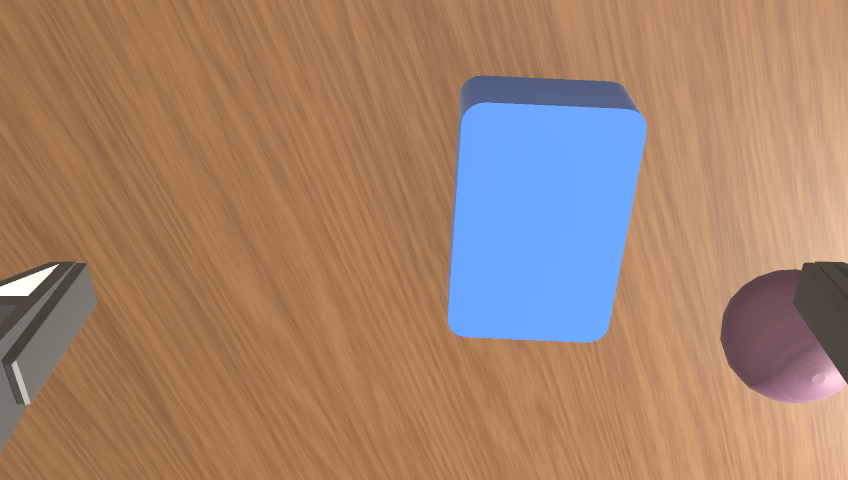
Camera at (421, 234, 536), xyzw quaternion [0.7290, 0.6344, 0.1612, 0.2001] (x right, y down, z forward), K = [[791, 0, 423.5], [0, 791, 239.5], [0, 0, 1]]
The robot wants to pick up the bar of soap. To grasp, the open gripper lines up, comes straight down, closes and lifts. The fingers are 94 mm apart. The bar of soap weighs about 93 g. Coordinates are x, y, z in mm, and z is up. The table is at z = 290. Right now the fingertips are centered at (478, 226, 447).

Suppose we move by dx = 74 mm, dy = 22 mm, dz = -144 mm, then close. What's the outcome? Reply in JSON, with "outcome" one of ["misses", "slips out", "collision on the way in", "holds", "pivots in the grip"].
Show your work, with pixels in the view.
Open fingertips: (396, 227) and (677, 226)
Their height above the table: 13 mm
Way in: clear.
The fingers overlap it by 12 mm from their tips.
Width at the pads: 54 mm
Once gripped, the pads press on it head-on.
Weight: about 93 g
Center of mass: (536, 214), 5 mm horizontally from the middle of where it's gripped
The pads can hold that.
Answer: {"outcome": "holds"}

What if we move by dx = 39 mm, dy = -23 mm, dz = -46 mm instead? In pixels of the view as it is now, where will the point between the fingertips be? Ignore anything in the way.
(356, 330)
